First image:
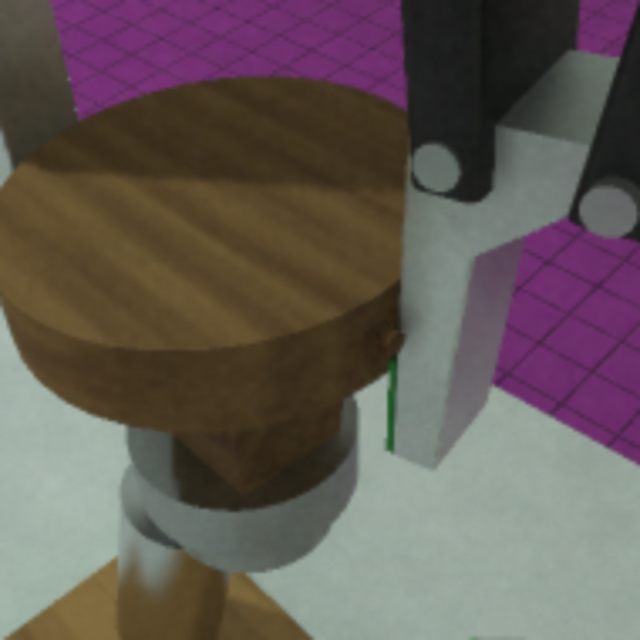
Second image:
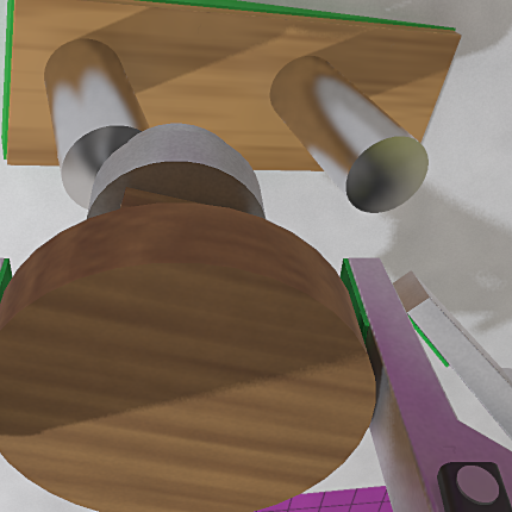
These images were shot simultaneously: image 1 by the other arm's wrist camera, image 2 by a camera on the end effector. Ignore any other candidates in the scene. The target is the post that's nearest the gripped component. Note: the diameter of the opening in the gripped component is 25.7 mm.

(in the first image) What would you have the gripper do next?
Swing the gripped component's rear end 13° right and 5° to the near side, pivoting on its leading end. Move the gripped component 12.0 mm left and 5.4 mm to the far side. Then guide it straight on.
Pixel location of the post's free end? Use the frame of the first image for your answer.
(184, 492)
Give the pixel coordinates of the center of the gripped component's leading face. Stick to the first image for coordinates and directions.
(251, 505)
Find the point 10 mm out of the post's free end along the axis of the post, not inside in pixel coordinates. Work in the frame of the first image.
(188, 461)
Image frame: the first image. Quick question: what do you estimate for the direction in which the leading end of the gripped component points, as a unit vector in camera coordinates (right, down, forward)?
[0.16, 0.64, 0.75]
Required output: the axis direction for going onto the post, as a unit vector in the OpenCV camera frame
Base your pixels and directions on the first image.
[-0.05, 0.55, 0.84]
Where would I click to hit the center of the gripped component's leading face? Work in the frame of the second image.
(176, 178)
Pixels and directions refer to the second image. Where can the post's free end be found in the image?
(113, 170)
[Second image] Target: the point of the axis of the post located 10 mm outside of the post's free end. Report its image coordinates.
(120, 194)
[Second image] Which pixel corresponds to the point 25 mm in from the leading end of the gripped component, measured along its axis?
(176, 251)
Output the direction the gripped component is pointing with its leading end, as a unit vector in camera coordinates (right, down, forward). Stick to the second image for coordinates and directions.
[0.00, -0.53, 0.85]
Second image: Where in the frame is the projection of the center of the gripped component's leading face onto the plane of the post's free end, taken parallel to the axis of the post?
(168, 160)
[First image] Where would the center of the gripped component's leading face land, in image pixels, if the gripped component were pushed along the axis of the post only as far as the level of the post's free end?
(245, 529)
